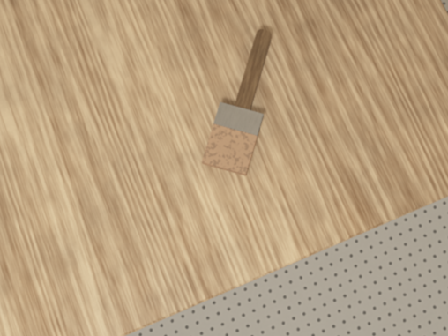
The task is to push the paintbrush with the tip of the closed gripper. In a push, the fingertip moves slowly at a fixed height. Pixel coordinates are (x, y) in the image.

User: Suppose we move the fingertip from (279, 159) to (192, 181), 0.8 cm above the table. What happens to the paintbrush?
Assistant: It slides, and turns clockwise by about 25° (seen from above).
